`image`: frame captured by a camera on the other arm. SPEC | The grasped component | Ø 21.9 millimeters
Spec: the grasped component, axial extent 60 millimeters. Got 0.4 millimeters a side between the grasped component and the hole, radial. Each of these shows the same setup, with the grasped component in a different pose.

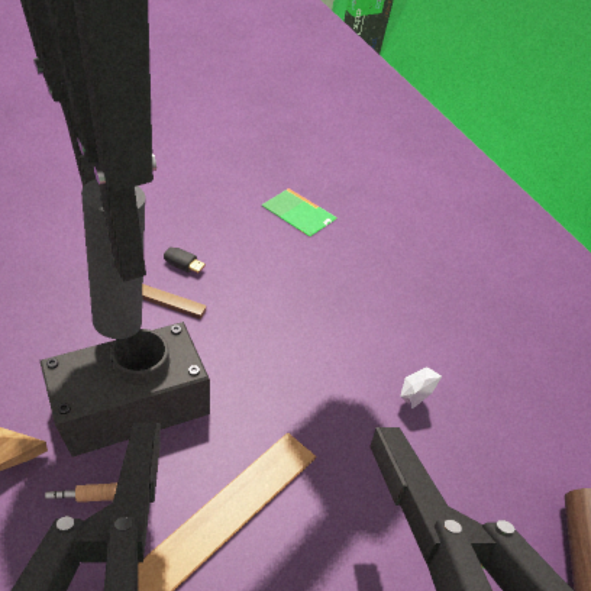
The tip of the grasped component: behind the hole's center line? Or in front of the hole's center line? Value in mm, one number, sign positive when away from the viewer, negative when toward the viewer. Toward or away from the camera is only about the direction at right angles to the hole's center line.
16

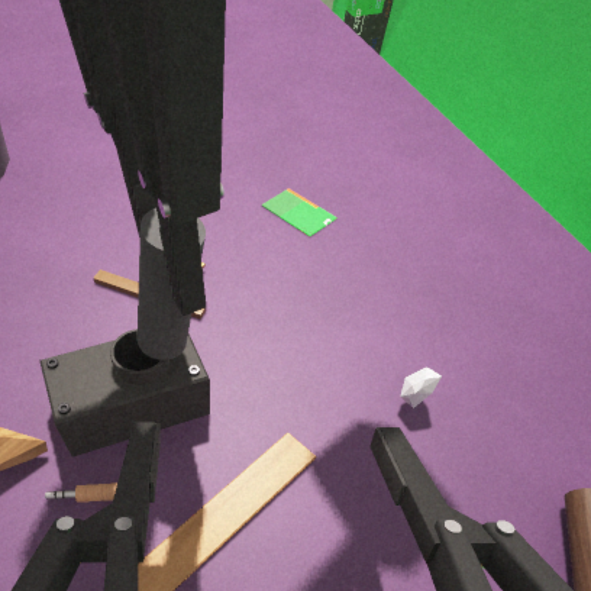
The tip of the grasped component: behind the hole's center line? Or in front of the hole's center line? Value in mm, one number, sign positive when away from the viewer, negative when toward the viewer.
3

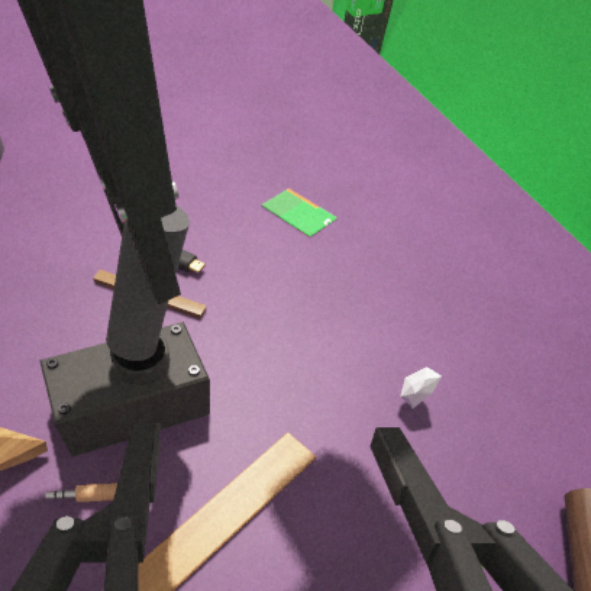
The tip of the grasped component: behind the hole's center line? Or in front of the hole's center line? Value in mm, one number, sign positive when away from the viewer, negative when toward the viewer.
2

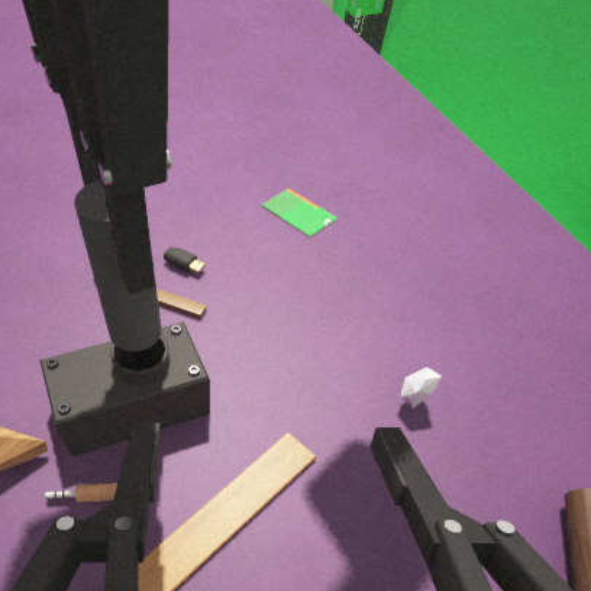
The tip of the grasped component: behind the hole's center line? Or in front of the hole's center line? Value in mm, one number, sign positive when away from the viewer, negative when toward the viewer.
0

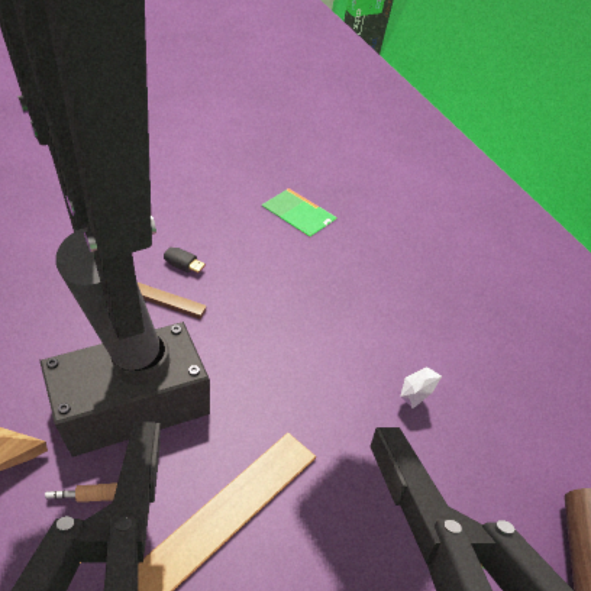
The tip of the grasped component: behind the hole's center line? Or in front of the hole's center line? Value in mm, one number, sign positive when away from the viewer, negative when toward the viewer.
-2

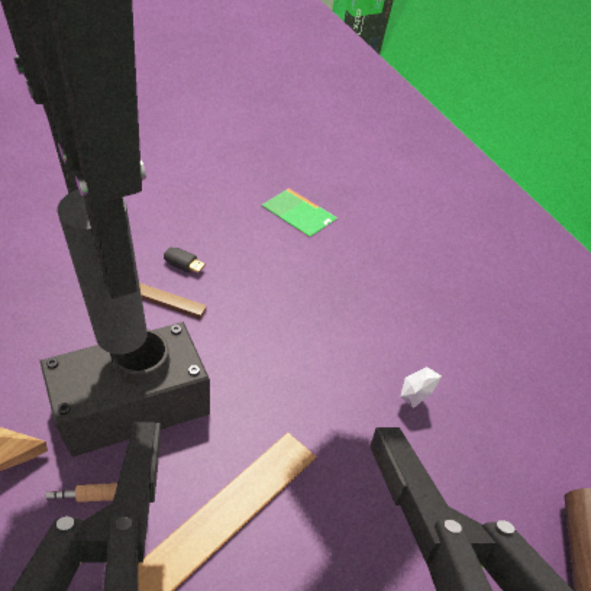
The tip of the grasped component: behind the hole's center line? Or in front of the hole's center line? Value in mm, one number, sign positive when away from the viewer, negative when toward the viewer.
3

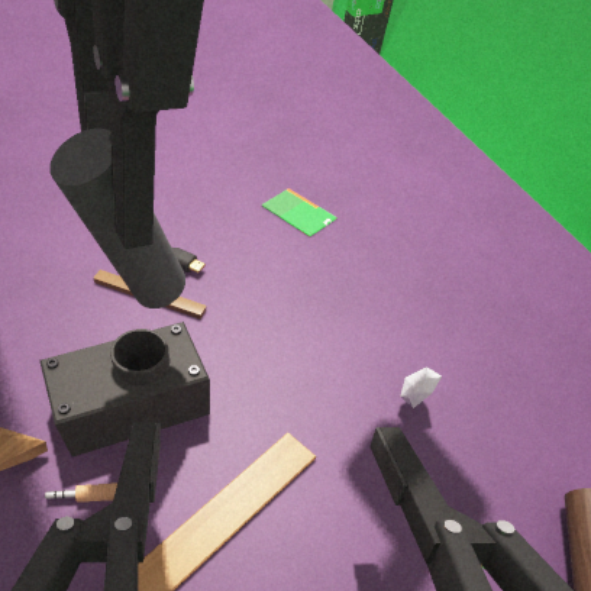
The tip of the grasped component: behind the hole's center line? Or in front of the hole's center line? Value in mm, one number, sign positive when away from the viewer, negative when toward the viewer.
7

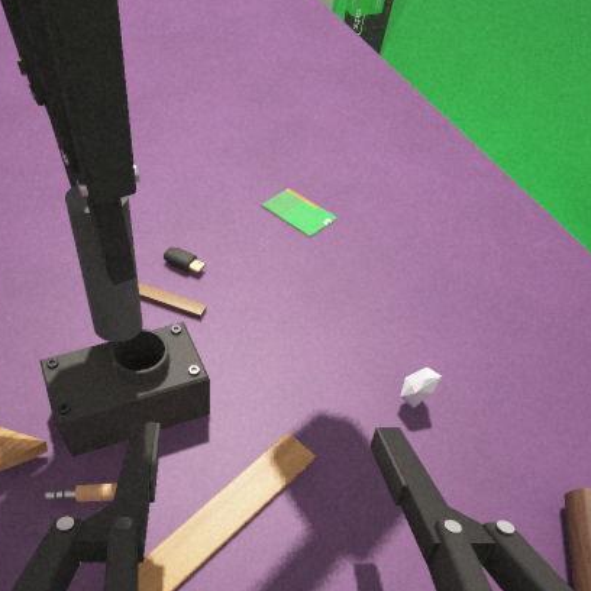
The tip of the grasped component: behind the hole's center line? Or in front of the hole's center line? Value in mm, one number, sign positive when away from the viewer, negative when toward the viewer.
16
